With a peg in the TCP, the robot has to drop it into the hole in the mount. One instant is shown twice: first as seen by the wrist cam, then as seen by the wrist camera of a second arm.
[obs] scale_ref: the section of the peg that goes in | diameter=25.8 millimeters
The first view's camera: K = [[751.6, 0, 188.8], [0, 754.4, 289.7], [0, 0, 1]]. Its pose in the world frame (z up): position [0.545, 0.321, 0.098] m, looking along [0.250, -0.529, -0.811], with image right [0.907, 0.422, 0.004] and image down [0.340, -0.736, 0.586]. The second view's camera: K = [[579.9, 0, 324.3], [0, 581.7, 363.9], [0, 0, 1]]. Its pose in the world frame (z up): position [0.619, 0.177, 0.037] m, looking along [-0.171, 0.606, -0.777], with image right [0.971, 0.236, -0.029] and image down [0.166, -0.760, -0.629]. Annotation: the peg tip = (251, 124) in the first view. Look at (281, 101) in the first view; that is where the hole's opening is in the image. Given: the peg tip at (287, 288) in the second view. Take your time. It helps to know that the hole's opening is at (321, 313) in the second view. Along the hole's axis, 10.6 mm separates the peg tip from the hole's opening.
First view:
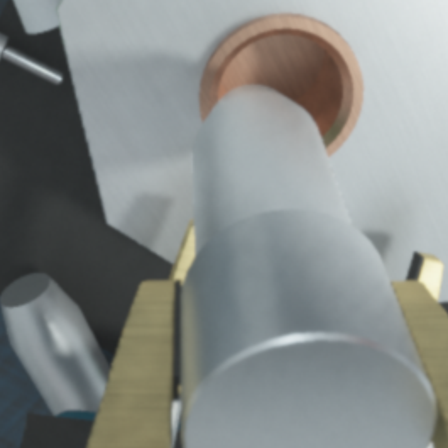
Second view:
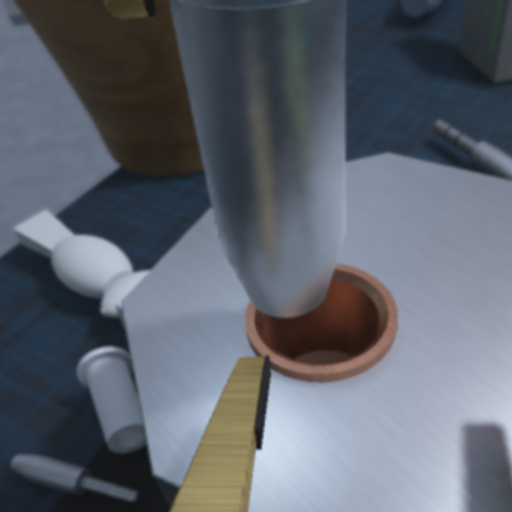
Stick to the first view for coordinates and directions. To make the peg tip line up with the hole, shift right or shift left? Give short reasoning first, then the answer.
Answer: Tip at (251, 124), hole at (281, 101)
Gap along the axis ≈ 10.6 mm
Pushed straight in, it lands at (247, 105)
Its miss has a component of 33.6 px left
Scale that way ≈ 4.48 px/mm
Offset = 33.6 / 4.48 = 7.5 mm
Answer: right
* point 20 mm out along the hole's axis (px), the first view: (291, 139)
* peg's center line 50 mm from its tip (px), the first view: (274, 251)
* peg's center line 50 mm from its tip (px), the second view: (264, 58)
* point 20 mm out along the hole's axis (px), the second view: (318, 248)
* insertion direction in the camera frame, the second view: [0.03, 0.63, 0.78]
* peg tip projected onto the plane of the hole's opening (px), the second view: (291, 321)
